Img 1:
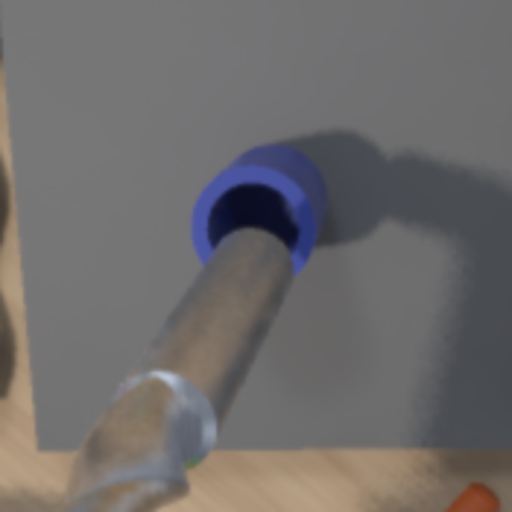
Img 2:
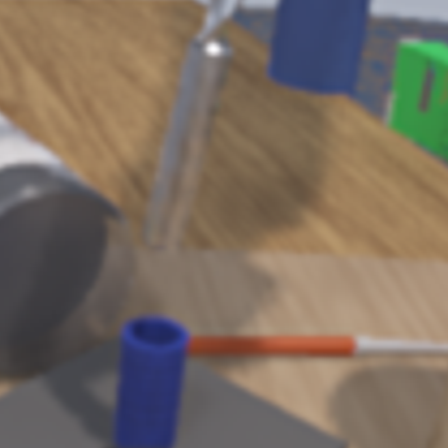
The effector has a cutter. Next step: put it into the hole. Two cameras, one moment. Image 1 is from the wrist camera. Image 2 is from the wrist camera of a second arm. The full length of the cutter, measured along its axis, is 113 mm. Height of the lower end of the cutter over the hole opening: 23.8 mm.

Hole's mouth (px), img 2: [155, 332]
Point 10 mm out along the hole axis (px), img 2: [159, 298]
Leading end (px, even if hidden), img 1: [254, 267]
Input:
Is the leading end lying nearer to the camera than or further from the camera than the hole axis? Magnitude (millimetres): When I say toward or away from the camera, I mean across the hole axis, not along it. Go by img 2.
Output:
2 mm further
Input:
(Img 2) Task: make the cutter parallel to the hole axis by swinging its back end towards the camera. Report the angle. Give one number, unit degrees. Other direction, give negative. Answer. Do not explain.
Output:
3
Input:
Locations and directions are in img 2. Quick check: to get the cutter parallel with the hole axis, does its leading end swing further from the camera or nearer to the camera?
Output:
Further
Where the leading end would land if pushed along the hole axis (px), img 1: [270, 238]
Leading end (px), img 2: [160, 243]
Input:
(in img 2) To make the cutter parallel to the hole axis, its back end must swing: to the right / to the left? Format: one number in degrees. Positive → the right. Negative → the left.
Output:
-8
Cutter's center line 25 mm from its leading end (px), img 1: [214, 335]
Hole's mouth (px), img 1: [253, 229]
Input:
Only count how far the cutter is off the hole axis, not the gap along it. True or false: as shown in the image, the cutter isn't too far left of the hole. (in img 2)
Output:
False
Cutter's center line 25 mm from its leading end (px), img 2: [185, 147]
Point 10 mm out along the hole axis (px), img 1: [245, 240]
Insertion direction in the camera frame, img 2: [-0.07, 0.81, 0.58]
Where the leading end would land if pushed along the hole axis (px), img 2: [151, 327]
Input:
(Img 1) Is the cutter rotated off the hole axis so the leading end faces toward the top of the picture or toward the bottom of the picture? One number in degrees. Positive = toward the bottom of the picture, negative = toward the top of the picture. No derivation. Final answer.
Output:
-7
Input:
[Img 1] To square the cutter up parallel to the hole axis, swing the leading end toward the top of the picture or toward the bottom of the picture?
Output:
Down
